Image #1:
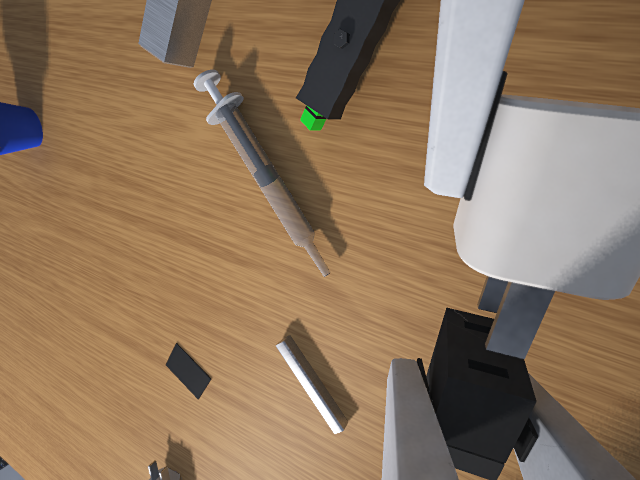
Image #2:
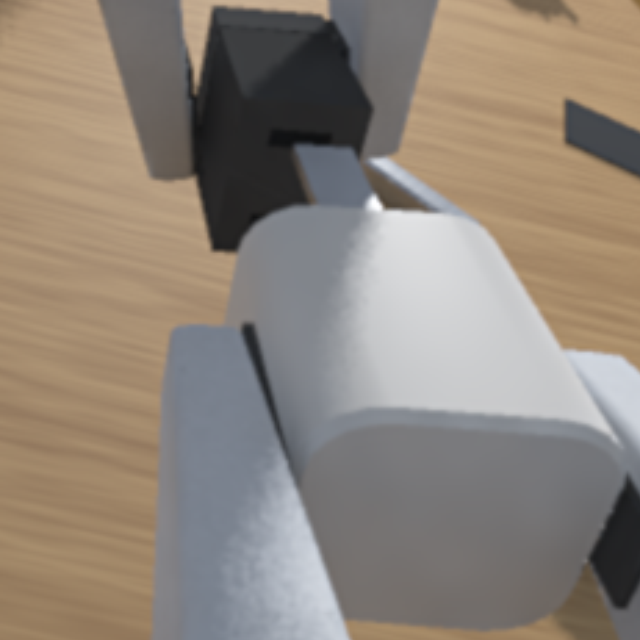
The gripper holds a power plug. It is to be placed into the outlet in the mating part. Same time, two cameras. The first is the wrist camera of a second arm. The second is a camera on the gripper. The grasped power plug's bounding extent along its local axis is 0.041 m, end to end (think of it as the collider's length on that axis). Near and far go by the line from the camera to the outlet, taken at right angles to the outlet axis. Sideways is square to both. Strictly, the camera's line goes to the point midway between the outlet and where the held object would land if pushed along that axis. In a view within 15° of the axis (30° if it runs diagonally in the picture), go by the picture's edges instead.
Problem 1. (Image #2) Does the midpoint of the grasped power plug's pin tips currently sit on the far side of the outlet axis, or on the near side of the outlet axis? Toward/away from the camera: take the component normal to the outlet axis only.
Near side
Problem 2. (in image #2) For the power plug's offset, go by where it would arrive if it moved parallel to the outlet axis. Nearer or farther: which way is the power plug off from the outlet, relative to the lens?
Nearer
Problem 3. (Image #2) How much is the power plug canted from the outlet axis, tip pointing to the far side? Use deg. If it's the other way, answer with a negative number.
0
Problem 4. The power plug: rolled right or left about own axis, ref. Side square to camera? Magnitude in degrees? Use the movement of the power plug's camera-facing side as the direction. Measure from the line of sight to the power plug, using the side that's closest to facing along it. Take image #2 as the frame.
27° right
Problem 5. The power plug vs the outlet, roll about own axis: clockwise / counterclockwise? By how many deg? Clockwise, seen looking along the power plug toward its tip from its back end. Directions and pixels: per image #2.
1° counterclockwise
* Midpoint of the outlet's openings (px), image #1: x=484, y=347
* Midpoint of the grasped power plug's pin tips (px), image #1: x=497, y=330
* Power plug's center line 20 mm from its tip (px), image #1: x=534, y=237
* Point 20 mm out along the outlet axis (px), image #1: x=515, y=265
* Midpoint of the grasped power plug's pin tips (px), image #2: x=310, y=196
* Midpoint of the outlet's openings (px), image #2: x=289, y=183
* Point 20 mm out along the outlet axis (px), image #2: x=332, y=301
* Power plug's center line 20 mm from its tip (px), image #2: x=361, y=328
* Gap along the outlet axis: 7.5 mm
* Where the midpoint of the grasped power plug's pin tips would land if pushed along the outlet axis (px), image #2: x=295, y=157
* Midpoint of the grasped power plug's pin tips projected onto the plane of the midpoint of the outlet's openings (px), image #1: x=486, y=359
